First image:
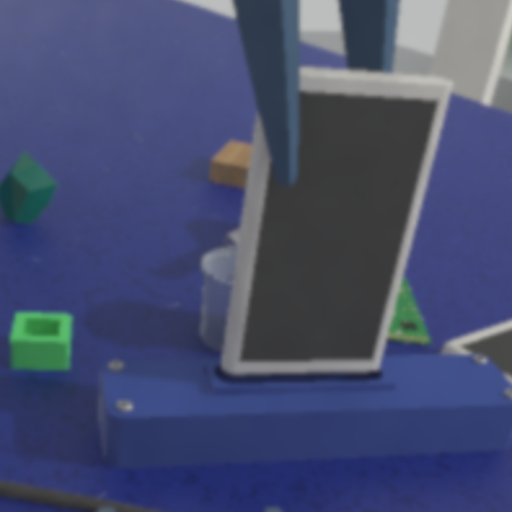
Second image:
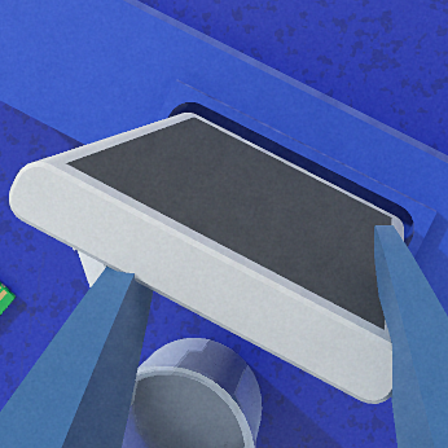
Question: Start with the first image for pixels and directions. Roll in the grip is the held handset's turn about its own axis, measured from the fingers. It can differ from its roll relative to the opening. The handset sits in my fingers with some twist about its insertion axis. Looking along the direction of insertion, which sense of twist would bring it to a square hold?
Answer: Counterclockwise
